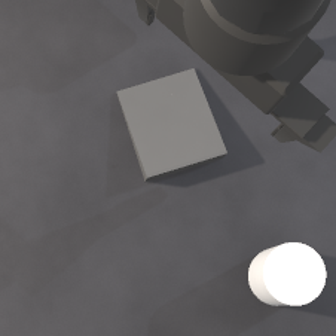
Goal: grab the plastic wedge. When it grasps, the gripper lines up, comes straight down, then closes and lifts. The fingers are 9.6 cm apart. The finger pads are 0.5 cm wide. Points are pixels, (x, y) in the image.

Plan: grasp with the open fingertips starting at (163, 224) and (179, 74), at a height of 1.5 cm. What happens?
It slips out of the fingers as they lift.
